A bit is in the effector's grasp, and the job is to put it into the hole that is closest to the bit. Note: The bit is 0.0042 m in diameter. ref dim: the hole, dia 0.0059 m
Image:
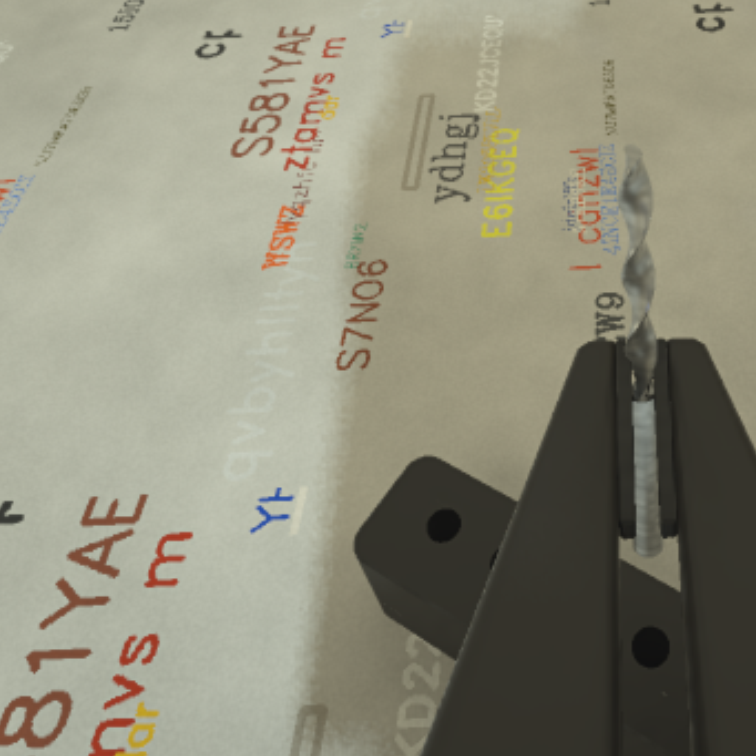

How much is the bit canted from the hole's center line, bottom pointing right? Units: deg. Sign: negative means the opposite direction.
0
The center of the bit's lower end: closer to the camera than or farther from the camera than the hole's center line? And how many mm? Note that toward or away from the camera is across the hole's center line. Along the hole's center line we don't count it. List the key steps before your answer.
Bottom at x=648, y=547, hole at x=650, y=646
Gap along the axis ≈ 28.1 mm
Pushed straight in, it lands at x=651, y=628
Its miss has a component of 18.1 px farther from the camera
Scale that way ≈ 6.99 px/mm
Offset = 18.1 / 6.99 = 2.6 mm
=> 2.6 mm farther
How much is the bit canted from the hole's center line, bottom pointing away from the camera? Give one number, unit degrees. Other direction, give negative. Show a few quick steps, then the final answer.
If it were straight, the bit would be seen about 24° from end-on
It's seen about 42° from end-on
Its back end leans 42 - 24 = 18° farther from the camera, so its bottom points closer to the camera
=> -18
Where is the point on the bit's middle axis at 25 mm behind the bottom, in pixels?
x=642, y=400
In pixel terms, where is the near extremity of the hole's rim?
x=651, y=668
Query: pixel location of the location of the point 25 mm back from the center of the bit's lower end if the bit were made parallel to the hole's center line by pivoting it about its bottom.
x=644, y=452
